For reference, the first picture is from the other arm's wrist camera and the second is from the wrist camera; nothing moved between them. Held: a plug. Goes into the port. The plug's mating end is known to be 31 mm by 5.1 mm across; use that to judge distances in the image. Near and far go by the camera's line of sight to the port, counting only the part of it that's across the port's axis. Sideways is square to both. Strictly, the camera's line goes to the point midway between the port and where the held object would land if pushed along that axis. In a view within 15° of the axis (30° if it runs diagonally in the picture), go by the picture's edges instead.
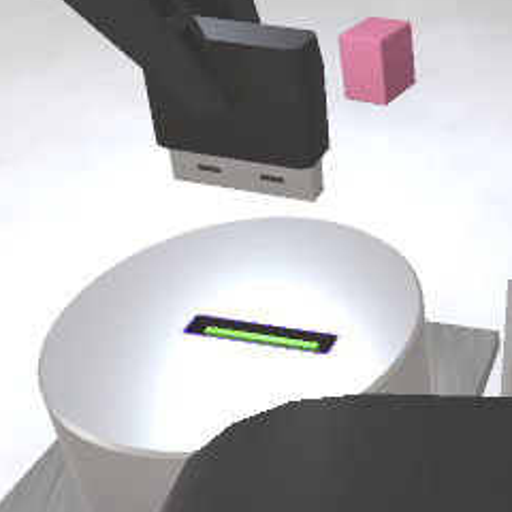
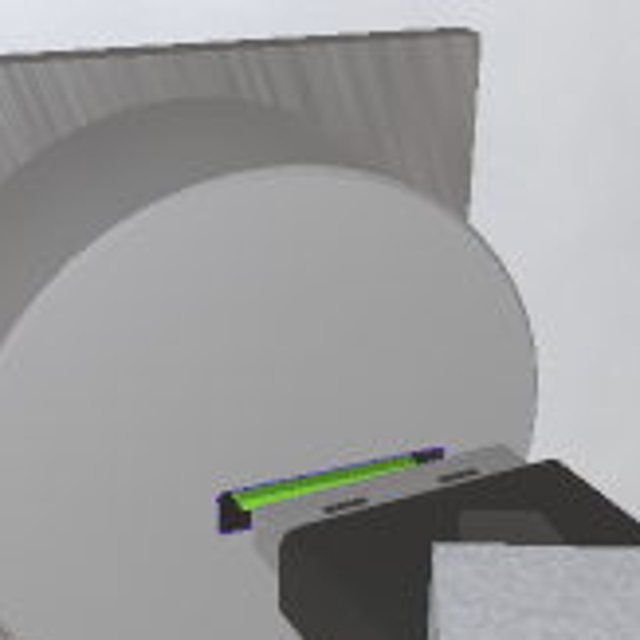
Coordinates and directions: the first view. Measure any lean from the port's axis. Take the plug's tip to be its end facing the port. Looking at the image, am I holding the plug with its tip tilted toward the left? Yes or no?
Yes
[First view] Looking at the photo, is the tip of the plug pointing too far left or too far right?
It's pointing too far left.
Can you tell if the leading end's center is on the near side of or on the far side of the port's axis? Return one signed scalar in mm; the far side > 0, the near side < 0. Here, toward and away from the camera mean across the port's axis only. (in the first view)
16
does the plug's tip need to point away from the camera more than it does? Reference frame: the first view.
no
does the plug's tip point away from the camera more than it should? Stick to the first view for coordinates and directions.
yes
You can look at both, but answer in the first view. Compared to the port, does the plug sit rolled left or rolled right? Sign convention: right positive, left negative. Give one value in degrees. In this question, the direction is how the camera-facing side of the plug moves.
0
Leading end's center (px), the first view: x=248, y=185
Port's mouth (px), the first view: x=260, y=334
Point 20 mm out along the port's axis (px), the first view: x=242, y=251
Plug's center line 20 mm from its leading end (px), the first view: x=236, y=95
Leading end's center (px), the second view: x=382, y=492
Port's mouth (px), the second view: x=334, y=489
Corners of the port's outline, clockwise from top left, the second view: x=219, y=495, x=442, y=448, x=440, y=484, x=220, y=533
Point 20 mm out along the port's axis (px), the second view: x=403, y=570
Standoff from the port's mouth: 25 mm
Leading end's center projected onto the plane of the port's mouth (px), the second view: x=293, y=393
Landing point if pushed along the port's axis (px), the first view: x=268, y=286
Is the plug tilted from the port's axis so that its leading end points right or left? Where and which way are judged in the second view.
Left
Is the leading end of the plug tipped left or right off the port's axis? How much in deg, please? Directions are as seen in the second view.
Left, 3 deg
